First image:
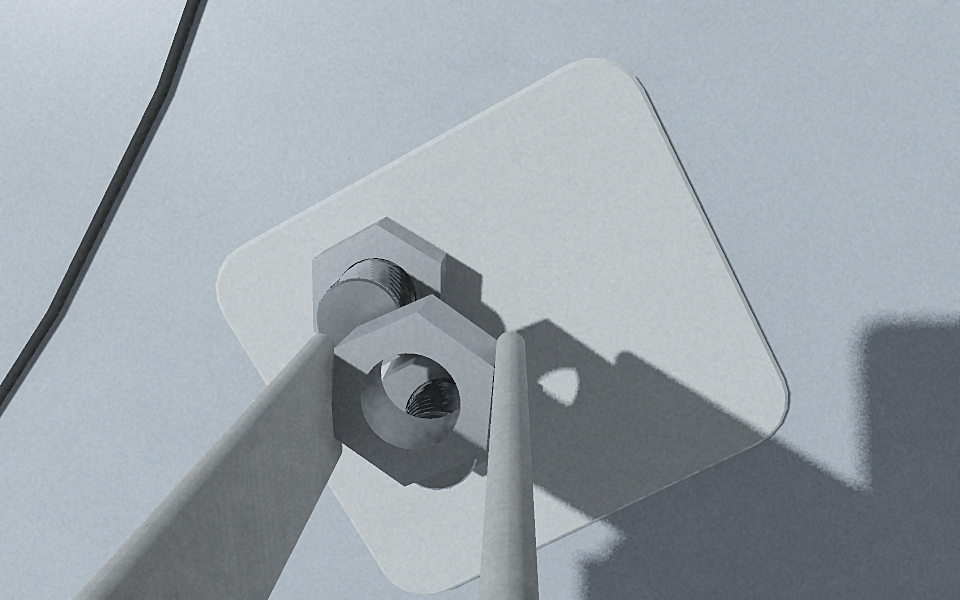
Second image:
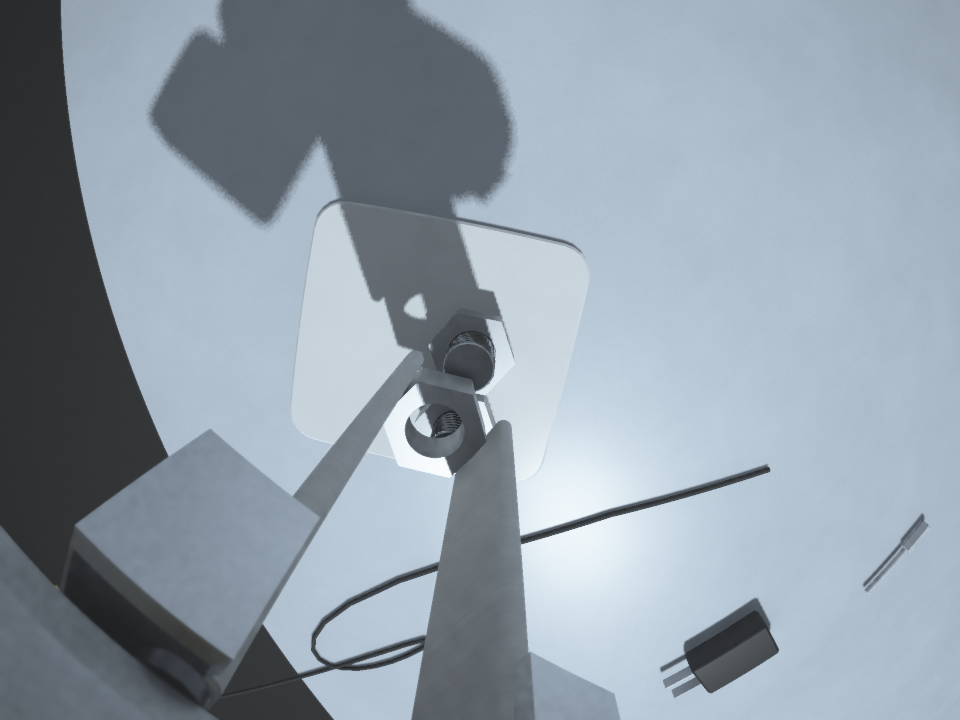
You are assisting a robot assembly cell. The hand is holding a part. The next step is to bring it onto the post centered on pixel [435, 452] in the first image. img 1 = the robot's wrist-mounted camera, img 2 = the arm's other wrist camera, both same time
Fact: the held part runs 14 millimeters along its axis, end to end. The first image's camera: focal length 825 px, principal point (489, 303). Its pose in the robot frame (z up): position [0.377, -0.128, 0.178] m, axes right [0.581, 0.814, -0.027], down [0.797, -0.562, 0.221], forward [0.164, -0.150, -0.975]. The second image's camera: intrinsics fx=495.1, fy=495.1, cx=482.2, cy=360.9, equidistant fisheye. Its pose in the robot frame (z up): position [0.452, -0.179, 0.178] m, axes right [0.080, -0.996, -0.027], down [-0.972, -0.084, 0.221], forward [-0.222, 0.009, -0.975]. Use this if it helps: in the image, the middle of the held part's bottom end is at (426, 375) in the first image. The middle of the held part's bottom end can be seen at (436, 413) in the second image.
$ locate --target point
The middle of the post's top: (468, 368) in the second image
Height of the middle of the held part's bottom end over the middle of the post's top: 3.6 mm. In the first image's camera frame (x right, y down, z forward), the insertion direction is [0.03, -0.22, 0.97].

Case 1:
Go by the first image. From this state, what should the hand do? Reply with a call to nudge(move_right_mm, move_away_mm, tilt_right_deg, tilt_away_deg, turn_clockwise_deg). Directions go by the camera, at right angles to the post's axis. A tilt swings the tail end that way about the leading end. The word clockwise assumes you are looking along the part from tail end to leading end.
nudge(5.3, 15.1, 5, -2, 0)

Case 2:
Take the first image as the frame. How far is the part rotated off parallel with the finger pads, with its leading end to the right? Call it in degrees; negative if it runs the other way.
5.0
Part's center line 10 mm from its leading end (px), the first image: (414, 394)
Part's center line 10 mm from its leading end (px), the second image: (435, 426)
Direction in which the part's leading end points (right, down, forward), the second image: [-0.05, -0.27, 0.96]
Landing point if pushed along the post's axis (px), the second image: (437, 409)
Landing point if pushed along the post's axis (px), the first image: (428, 369)
